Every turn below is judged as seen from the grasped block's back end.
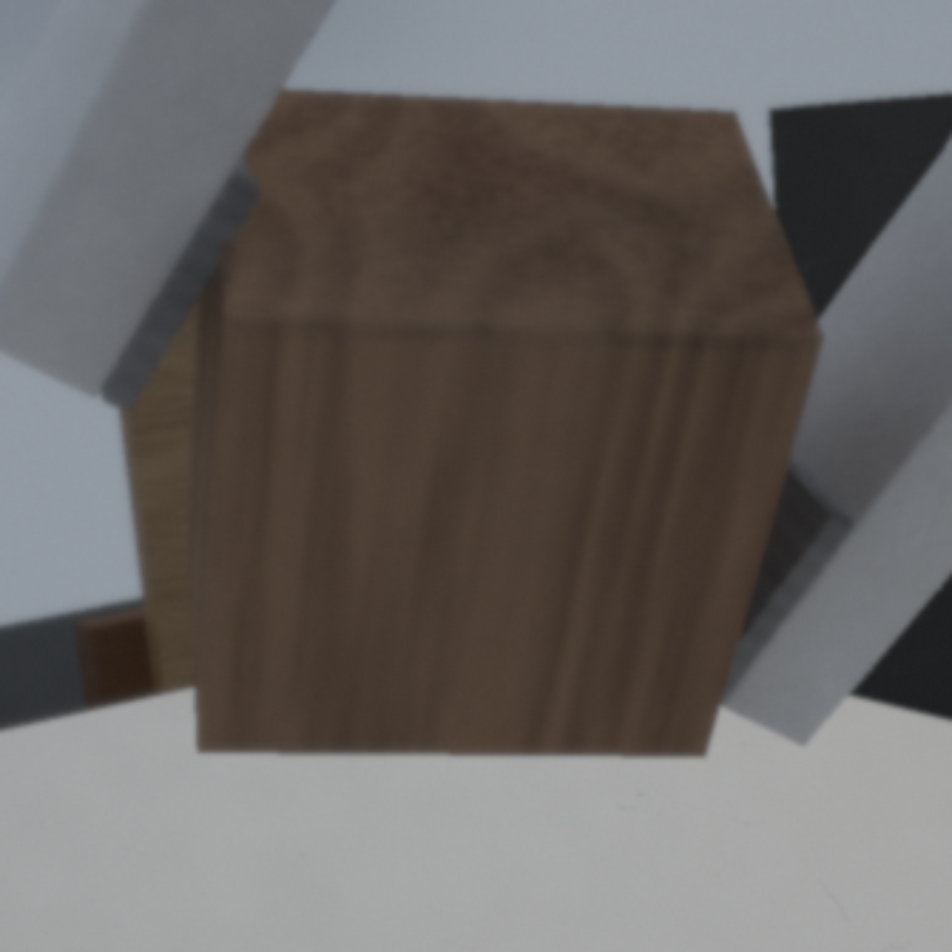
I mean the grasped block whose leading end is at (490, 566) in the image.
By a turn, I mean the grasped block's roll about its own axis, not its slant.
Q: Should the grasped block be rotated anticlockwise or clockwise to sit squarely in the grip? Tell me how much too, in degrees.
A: 30 degrees anticlockwise

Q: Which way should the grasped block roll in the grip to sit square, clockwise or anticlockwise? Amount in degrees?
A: 30 degrees anticlockwise
